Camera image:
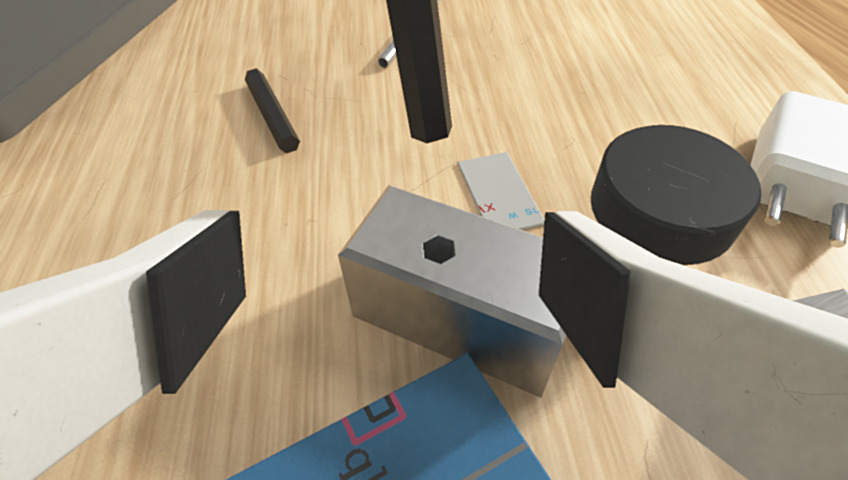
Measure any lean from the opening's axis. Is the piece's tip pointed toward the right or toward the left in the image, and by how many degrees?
Toward the right, 7.1°
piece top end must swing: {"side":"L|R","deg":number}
{"side":"R","deg":7.1}
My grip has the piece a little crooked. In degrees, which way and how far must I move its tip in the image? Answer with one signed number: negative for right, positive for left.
7.1°
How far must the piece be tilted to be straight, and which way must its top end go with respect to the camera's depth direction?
9.5 degrees, top end toward the camera
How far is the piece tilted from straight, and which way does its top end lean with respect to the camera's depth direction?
9.5 degrees, top end away from the camera
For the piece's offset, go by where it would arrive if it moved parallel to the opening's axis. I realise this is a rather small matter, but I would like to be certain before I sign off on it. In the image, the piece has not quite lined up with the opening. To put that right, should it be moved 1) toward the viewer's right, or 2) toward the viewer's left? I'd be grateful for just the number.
1
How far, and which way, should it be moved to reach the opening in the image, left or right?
1.6 mm right
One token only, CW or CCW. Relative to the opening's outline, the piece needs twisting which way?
CCW
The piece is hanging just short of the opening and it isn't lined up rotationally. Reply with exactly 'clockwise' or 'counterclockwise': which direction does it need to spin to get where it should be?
counterclockwise
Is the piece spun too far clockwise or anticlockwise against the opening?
clockwise
